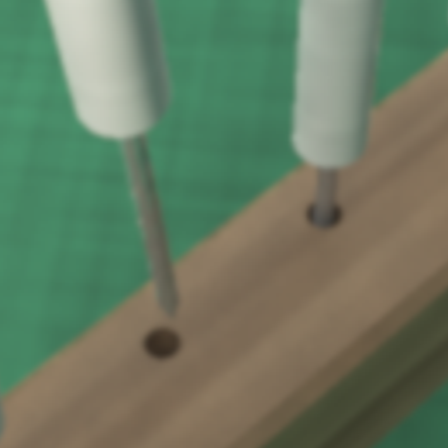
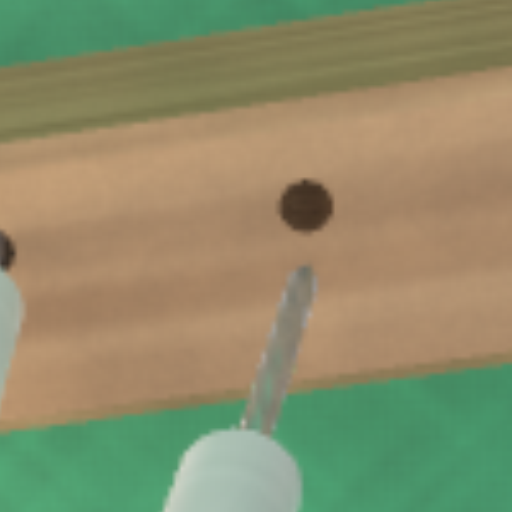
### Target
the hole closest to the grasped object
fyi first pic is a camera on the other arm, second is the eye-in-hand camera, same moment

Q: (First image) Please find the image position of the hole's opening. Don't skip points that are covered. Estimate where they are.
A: (162, 343)
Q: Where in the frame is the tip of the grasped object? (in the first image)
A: (172, 317)
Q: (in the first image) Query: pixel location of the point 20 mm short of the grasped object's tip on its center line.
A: (147, 204)
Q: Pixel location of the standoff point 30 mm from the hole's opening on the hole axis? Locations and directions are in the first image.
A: (148, 144)
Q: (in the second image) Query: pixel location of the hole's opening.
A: (306, 206)
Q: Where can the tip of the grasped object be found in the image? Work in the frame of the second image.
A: (307, 266)
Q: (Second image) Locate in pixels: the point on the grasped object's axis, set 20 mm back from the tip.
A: (271, 382)
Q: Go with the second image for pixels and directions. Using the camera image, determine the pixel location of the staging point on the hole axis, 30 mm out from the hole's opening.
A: (309, 357)
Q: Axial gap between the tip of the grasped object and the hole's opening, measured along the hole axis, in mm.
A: 6.9 mm
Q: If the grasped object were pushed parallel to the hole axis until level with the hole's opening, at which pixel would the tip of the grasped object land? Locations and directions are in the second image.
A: (307, 234)
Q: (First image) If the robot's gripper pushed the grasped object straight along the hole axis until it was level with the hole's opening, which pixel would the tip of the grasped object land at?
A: (174, 356)
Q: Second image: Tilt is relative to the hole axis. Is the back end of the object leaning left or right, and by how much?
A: Left, 7.2°
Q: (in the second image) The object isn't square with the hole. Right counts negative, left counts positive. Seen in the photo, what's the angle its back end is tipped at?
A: 7.2°
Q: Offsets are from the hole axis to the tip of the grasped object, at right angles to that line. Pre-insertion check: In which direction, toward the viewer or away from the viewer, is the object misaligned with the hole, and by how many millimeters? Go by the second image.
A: Away from the viewer, 2.2 mm
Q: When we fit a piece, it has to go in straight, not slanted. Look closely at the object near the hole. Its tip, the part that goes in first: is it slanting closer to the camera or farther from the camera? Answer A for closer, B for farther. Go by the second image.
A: A
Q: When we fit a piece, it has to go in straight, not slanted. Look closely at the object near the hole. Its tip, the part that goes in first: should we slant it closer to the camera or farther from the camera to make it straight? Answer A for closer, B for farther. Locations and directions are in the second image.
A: B
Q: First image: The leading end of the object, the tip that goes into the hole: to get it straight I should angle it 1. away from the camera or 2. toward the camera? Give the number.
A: 2
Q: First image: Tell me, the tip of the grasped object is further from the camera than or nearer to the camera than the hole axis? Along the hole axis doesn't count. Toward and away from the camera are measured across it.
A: nearer
